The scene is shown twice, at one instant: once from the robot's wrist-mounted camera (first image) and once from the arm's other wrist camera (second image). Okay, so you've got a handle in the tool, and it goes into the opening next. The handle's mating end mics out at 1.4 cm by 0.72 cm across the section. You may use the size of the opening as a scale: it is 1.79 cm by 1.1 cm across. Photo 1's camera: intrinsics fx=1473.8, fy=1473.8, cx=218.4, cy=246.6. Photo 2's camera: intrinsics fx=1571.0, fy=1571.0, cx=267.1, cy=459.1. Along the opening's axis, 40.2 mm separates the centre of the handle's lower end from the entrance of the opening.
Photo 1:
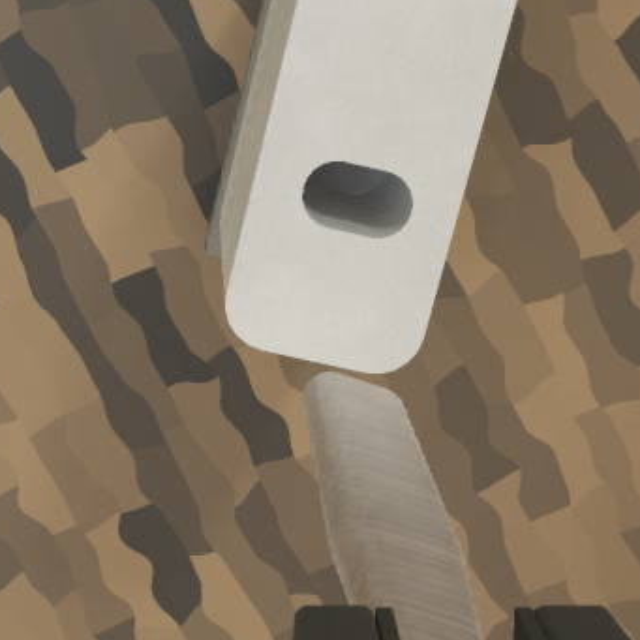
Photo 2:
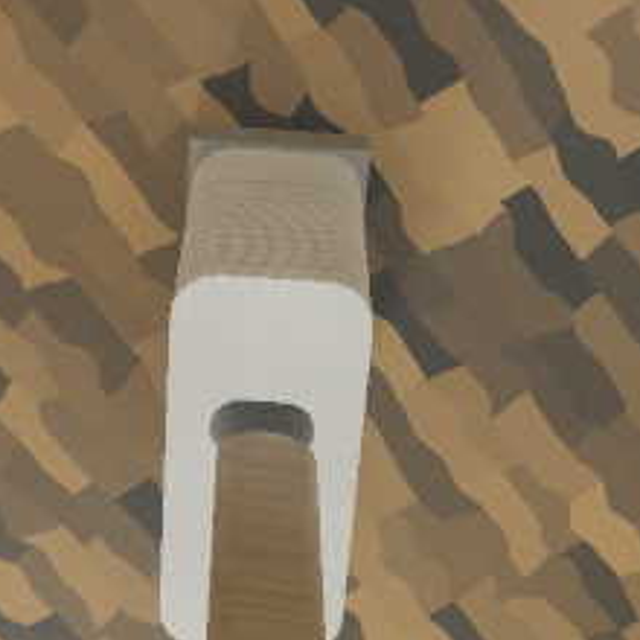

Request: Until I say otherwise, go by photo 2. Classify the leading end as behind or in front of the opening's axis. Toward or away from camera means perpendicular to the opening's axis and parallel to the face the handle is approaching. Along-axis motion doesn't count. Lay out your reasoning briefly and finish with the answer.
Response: Photo 2: leading end at (266, 445), opening at (262, 430)
Photo 1: leading end at (350, 396), opening at (357, 199)
Let g be the gap along the axis, d the offset away from photo 2's camera, and s the offset to the right in photo 2
s ≈ 0.8 mm
In photo 2 it looks 2.1 mm out along the axis: 0.48 g + 0.88 d = 2.1
In photo 1 it looks 23.3 mm out along the axis: 0.23 g - 0.75 d - 0.63 s = 23.3
Solving: g = 40.0 mm, d = -19.5 mm
Answer: In front
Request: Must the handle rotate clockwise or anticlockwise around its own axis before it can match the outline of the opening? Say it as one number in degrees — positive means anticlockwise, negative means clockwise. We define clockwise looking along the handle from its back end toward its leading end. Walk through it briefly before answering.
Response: Across its leading end, its midline runs from (237, 441) to (295, 449)
Matched to the opening, that would run from (236, 444) to (296, 447)
So it's rolled about 6° clockwise
Answer: 6
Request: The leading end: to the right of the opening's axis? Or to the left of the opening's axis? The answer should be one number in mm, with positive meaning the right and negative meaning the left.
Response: 0.8
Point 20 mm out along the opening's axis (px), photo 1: (372, 227)
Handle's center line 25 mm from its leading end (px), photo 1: (369, 459)
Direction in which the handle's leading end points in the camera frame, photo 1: [0.00, -0.20, 0.98]
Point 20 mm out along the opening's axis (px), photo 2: (259, 491)
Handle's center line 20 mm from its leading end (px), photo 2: (266, 525)
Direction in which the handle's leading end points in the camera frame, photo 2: [0.00, -0.52, 0.85]
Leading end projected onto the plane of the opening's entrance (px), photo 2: (271, 324)
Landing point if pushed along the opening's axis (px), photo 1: (325, 314)
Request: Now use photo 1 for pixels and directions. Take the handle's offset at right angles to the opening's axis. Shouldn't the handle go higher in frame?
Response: Yes
